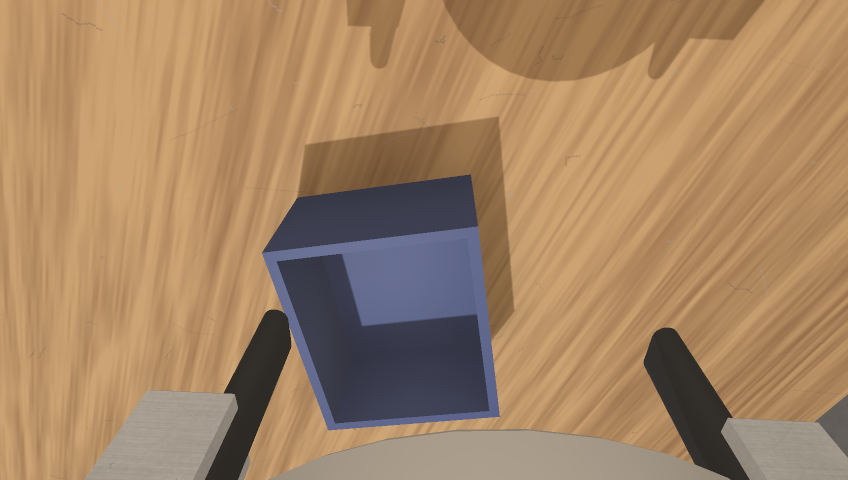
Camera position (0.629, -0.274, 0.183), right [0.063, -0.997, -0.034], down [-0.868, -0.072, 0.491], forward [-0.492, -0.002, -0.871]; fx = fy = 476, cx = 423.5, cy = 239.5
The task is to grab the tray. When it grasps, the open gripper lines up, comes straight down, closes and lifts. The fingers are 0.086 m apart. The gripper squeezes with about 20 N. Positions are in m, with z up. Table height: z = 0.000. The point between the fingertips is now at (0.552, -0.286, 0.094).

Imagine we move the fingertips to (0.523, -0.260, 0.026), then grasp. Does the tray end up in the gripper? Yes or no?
Yes

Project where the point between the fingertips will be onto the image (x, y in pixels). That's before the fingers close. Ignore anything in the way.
(384, 275)

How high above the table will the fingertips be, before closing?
0.026 m
